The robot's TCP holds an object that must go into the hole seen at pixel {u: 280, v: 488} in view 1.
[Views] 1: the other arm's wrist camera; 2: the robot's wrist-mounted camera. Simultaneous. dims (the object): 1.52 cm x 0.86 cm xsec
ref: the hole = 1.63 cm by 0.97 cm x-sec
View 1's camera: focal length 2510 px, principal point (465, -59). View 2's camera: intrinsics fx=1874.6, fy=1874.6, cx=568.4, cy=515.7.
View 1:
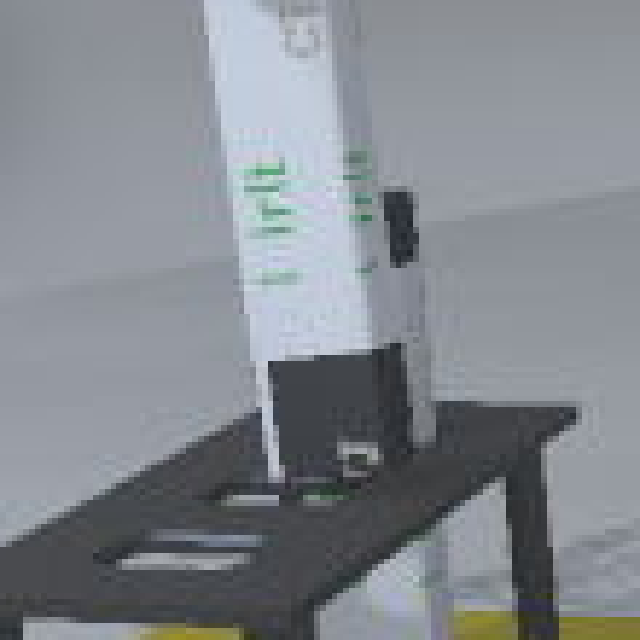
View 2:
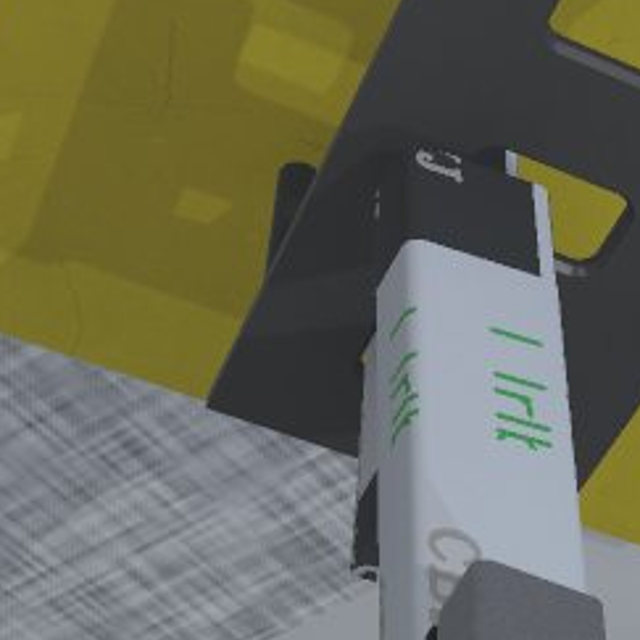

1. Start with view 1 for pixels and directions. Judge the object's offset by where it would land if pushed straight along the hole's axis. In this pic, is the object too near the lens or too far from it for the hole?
Too near

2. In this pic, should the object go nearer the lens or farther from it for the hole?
Farther

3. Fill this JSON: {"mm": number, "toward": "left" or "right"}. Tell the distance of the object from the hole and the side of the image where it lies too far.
{"mm": 7.1, "toward": "right"}

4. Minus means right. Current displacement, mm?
-7.1 mm

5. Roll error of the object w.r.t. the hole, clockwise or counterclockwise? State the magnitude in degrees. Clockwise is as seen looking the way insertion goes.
0 degrees

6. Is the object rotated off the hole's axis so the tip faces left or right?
Right

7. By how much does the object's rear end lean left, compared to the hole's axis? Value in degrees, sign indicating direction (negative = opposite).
2

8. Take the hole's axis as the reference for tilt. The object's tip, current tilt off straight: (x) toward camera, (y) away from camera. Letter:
x

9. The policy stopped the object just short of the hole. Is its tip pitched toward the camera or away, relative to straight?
Its tip is pitched toward the camera.
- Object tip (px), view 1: (344, 468)
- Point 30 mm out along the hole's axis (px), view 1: (254, 218)
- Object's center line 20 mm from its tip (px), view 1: (318, 285)
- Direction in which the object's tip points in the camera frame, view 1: [0.14, 0.99, -0.05]
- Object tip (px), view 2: (462, 196)
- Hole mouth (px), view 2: (537, 212)
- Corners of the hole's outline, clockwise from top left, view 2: (482, 144), (635, 205), (589, 277), (440, 219)
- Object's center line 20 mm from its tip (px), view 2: (470, 349)
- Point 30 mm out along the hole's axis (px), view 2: (543, 423)
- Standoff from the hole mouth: 2.4 mm
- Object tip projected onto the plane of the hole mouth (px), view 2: (462, 180)
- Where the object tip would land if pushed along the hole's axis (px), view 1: (346, 491)
